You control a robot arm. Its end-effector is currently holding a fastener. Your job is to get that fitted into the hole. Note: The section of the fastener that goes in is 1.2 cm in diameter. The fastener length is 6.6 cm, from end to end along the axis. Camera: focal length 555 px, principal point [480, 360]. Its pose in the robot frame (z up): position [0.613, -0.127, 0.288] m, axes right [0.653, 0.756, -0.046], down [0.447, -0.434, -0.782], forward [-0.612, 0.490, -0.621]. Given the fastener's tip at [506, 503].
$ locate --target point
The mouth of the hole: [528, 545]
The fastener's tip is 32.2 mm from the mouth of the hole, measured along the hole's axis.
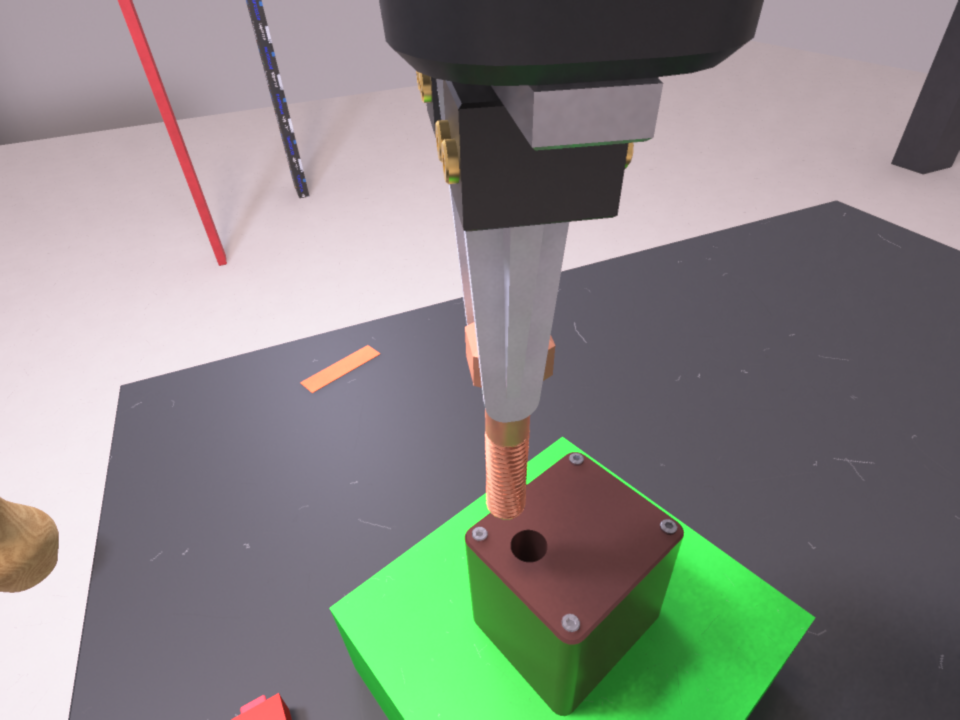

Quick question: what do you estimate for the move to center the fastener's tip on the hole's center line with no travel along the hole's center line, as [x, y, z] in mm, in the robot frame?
[0.2, 9.9, 0.0]
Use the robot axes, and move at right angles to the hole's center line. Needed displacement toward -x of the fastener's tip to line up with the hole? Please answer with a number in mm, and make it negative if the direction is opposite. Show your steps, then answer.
Move to the right ≈ 7.3 mm, along [0.69, 0.72, 0.00]
Move away from the viewer ≈ 6.7 mm, along [-0.72, 0.69, 0.00]
x: 7.3 × 0.69 + 6.7 × -0.72 = 0.2 mm
=> -0.2
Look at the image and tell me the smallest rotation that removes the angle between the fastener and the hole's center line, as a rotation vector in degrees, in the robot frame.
[0, -3, 0]
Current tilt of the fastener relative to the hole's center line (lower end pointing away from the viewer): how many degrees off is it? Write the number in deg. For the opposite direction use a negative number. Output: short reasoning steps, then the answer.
Lower end at [506, 503]
30 mm back along its center line: [507, 437]
If it were straight, that would be at [504, 434]
The difference has a component of 2.9 px toward the viewer
At about 2.71 px/mm, that's 2.9 / 2.71 = 1.1 mm
Its back end leans asin(1.1 / 30) = 2° that way, so its lower end points away from the viewer
=> +2
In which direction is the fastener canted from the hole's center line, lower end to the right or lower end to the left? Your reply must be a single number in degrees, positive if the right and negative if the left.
-2
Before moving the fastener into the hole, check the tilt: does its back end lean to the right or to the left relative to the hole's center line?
Right
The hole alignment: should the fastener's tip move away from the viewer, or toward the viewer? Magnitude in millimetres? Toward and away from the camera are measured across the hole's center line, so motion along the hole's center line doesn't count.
Away, 6.7 mm
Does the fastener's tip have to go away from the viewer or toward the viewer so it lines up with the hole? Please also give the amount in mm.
Away, 6.7 mm
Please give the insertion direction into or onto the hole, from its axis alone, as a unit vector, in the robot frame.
[0.00, 0.00, -1.00]
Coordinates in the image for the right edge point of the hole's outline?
[547, 546]
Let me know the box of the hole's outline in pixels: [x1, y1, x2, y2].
[510, 529, 547, 562]
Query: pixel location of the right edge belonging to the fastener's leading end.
[524, 504]
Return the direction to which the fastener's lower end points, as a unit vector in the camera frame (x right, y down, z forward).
[0.02, 0.76, 0.65]
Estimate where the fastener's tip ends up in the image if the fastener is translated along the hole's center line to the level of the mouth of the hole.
[507, 562]
